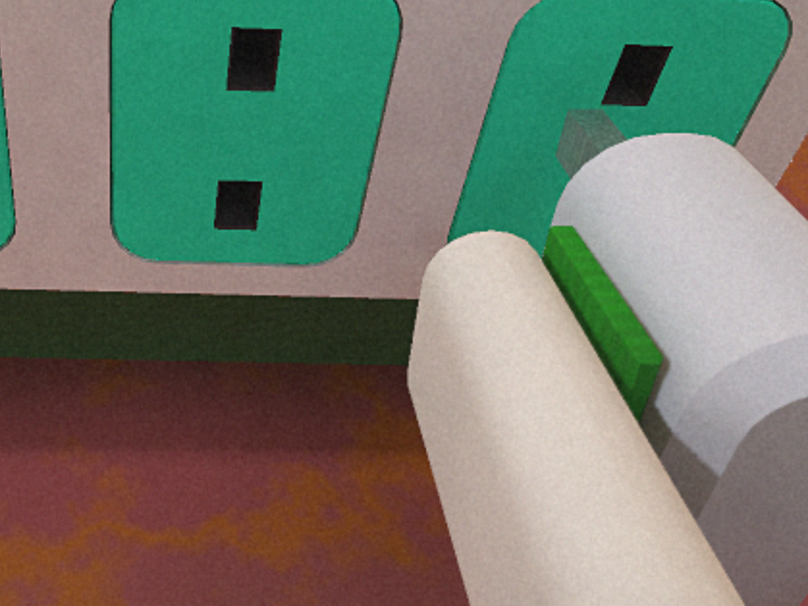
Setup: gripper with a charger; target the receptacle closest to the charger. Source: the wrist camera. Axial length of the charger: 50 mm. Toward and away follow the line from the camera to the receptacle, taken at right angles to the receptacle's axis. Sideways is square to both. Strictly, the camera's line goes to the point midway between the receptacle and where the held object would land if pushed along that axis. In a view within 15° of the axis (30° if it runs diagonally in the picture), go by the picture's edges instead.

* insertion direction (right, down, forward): [-0.03, -0.64, 0.77]
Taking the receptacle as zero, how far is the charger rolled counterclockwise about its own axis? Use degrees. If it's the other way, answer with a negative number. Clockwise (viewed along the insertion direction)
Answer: 3.6
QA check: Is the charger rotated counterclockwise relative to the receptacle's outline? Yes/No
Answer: Yes
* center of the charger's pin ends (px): (554, 206)
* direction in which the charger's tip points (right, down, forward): [0.00, -0.60, 0.80]
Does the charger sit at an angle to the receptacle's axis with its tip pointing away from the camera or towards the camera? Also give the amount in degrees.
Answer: away, 3.3 deg
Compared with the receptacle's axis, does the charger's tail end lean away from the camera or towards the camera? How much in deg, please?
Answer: towards, 3.3 deg
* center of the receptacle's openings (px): (604, 150)
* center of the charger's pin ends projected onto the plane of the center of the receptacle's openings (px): (533, 170)
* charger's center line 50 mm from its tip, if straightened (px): (761, 563)
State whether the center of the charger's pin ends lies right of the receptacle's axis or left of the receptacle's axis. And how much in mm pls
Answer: left, 9 mm
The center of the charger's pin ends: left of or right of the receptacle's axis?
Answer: left
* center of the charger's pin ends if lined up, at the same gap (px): (629, 186)
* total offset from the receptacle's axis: 9 mm
